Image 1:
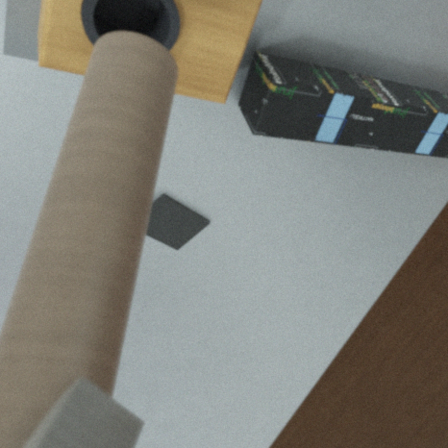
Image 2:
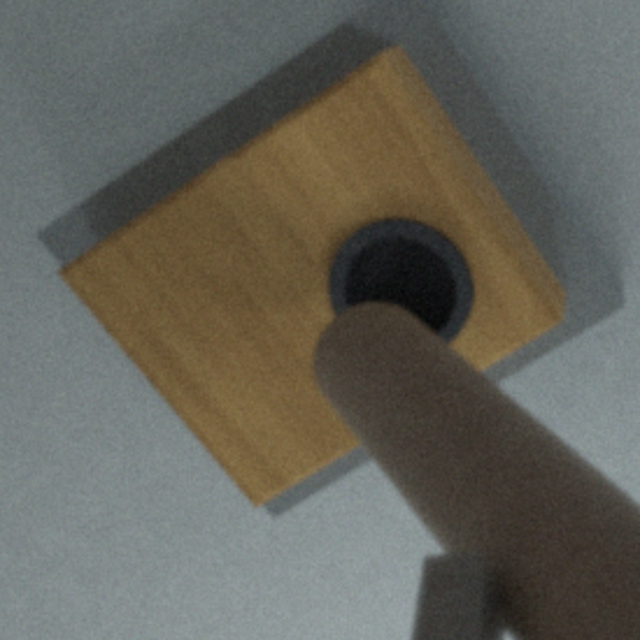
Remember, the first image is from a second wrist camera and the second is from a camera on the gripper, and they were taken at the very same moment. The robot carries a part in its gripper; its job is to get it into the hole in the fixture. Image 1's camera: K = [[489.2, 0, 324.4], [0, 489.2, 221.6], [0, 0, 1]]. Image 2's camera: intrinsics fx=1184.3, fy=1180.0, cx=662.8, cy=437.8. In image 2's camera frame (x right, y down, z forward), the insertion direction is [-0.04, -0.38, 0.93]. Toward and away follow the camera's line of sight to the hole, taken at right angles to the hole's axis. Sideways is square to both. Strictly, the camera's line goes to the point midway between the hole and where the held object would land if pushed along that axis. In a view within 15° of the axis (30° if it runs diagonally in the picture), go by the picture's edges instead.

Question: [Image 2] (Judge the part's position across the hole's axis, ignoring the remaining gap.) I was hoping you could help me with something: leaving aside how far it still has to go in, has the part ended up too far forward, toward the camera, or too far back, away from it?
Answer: back

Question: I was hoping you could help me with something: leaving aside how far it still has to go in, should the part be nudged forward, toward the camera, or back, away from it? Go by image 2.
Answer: forward

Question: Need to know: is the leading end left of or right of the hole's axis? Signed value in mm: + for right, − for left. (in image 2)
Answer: +2.1

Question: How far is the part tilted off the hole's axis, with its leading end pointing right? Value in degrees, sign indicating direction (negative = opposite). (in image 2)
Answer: -21

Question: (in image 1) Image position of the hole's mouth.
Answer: (132, 22)

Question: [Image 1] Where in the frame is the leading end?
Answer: (136, 64)

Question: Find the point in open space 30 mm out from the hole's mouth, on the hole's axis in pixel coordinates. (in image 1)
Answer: (150, 77)

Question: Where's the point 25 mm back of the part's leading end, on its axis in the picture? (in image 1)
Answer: (114, 151)

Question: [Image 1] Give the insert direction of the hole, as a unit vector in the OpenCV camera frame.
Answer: [-0.38, -0.69, 0.62]

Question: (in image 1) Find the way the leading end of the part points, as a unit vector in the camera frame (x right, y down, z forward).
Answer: [0.00, -0.88, 0.48]

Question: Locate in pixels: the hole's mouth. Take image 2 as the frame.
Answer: (400, 291)

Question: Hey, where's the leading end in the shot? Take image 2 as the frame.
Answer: (373, 361)

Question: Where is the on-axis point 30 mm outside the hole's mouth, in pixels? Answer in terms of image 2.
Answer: (368, 342)

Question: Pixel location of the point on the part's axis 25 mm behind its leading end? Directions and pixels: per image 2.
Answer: (422, 411)

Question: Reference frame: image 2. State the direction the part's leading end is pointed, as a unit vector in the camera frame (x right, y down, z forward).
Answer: [-0.47, -0.33, 0.82]

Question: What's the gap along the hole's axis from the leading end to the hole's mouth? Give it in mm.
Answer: 28.2 mm

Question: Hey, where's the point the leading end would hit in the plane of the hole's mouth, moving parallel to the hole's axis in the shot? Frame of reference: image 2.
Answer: (403, 310)

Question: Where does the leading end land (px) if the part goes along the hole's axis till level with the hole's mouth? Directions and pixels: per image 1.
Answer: (122, 13)

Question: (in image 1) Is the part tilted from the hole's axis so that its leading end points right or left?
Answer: Right

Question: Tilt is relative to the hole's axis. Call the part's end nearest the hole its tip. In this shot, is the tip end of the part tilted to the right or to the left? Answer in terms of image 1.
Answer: It's tilted to the right.
